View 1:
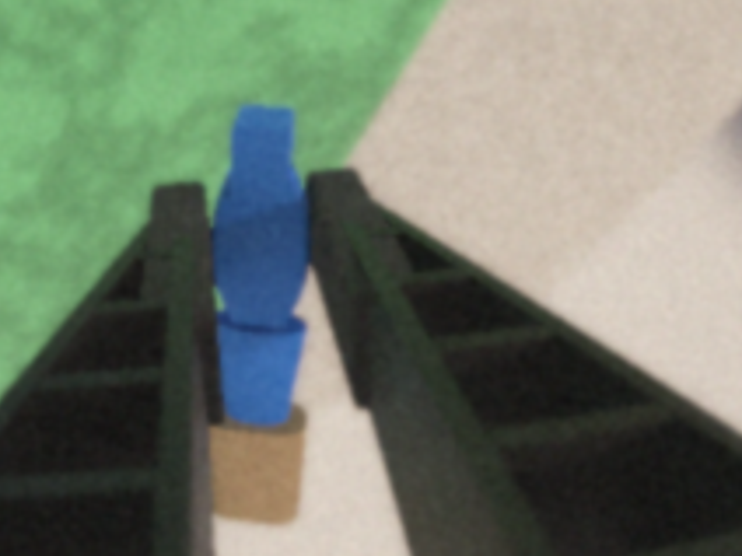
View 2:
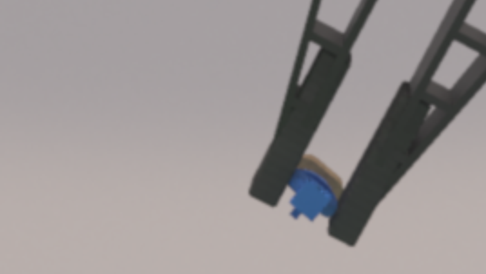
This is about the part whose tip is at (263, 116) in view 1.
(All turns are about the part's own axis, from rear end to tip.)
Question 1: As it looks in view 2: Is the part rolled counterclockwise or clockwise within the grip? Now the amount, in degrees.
13° clockwise

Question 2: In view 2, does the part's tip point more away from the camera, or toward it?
Toward
